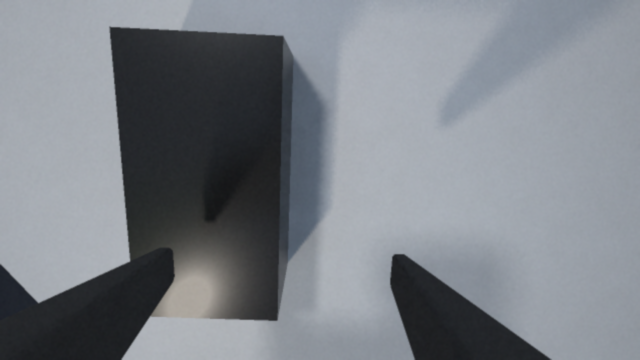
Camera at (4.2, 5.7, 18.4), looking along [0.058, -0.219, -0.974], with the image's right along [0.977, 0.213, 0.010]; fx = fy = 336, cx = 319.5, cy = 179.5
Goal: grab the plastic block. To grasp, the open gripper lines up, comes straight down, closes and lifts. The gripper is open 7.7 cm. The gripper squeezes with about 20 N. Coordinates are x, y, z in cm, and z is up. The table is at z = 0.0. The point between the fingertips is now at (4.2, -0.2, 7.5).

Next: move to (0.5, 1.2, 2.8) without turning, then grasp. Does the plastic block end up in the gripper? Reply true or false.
true

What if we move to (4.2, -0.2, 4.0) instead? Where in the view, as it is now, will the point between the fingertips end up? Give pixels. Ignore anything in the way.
(290, 230)

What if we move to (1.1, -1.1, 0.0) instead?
(238, 208)

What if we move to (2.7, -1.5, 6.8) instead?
(238, 281)

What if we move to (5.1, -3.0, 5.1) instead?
(296, 302)

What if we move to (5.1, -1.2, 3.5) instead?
(305, 249)

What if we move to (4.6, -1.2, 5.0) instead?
(293, 262)

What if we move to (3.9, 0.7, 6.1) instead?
(282, 228)
